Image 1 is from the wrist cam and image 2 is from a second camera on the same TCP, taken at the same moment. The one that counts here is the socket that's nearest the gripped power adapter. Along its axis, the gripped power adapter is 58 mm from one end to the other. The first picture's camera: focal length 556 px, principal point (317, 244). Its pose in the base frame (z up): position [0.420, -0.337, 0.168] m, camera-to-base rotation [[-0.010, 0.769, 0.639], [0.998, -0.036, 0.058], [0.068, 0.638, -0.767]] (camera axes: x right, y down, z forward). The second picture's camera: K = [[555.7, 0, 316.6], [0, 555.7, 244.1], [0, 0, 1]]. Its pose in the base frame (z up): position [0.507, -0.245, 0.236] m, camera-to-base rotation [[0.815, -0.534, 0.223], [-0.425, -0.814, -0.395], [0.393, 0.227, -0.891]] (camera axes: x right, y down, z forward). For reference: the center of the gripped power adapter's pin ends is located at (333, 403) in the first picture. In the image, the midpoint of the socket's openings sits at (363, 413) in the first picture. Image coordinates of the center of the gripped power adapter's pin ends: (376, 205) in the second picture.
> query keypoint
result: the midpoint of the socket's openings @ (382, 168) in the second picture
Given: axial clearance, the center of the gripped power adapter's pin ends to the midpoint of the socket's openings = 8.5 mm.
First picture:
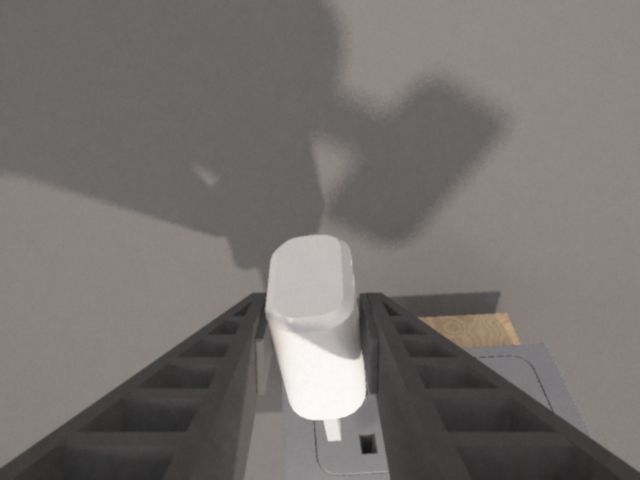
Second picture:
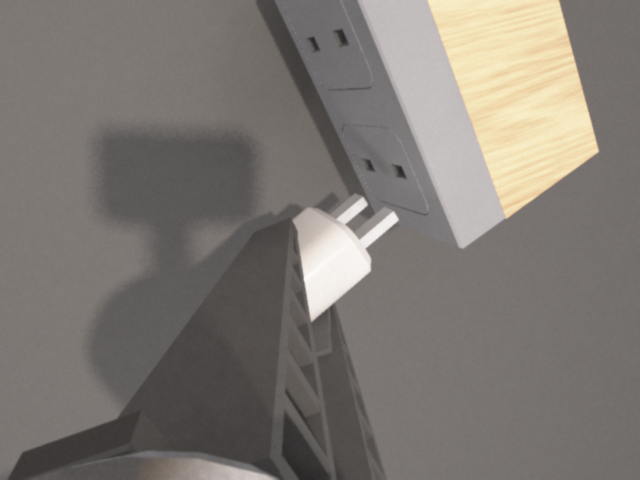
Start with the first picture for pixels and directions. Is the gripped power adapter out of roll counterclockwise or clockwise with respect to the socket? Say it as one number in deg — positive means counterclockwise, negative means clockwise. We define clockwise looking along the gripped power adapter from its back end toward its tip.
-3.9
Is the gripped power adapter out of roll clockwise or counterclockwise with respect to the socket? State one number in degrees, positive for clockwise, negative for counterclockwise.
3.9
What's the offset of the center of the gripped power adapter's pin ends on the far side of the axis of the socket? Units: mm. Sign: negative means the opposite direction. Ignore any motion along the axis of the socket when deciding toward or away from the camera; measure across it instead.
-3
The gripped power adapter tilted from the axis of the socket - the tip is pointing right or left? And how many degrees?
7.8° right
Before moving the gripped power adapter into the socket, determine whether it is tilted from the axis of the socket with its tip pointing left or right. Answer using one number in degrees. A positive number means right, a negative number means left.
7.8
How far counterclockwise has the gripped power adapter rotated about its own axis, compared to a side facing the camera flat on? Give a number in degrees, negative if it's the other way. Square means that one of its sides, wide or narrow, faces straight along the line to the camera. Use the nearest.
-7.9
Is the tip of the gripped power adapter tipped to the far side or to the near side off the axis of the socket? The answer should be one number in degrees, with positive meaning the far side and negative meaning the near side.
-0.7
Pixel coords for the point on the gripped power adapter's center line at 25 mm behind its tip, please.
(324, 353)
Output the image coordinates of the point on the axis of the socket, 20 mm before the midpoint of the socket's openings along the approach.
(366, 377)
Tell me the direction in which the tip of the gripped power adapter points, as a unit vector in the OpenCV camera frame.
[0.13, 0.78, 0.61]
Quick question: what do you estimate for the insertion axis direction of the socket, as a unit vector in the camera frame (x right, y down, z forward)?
[0.00, 0.77, 0.64]
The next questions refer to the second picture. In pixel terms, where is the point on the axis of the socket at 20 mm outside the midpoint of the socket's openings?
(338, 197)
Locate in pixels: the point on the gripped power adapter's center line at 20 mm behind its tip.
(335, 240)
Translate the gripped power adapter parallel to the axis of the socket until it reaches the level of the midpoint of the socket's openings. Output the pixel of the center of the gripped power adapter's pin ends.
(394, 193)
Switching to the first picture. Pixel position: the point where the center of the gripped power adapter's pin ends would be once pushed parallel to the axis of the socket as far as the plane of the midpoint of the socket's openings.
(333, 417)
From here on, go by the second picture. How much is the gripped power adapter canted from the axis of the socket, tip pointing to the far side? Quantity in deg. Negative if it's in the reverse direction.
-4.7
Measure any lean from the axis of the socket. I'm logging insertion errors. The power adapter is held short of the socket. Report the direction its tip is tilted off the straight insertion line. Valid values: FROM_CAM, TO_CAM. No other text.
TO_CAM
